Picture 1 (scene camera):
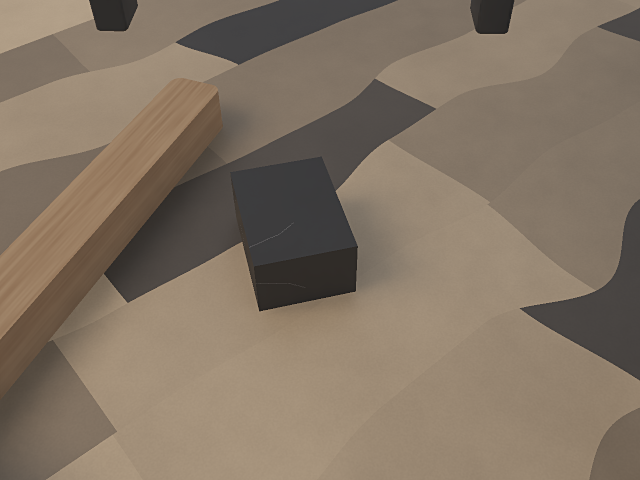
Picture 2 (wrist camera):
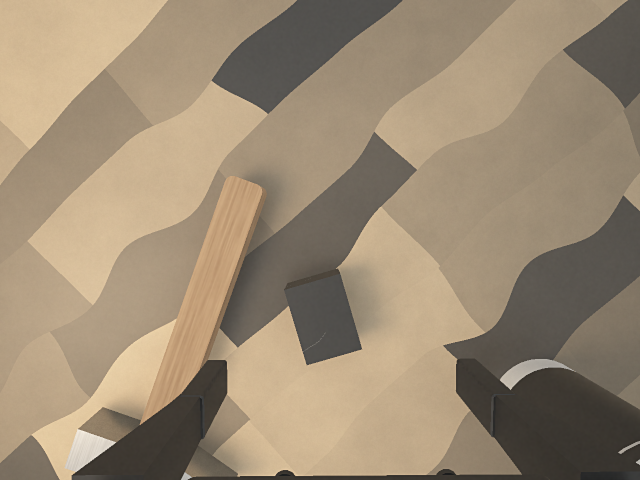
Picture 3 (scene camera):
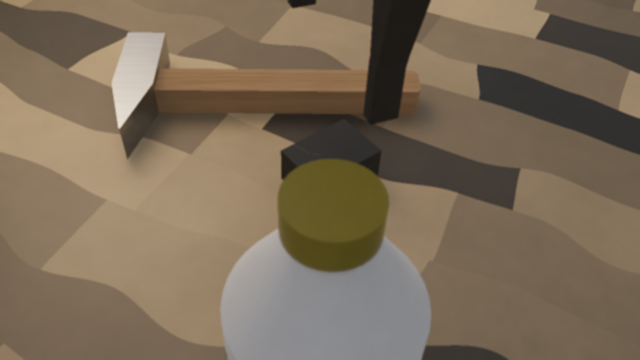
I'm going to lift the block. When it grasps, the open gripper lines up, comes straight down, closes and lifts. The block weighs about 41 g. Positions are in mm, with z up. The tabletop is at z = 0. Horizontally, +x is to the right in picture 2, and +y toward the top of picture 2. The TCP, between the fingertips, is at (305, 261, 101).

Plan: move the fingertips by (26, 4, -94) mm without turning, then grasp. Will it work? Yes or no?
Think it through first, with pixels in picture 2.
Open fingertips: (300, 310) and (441, 310)
Their height above the table: 7 mm
Way in: a finger hits the block at (297, 306).
Answer: No

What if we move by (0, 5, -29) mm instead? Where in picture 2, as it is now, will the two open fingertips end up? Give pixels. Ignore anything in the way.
(241, 343) and (434, 342)

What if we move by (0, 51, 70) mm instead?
(147, 289) and (577, 287)
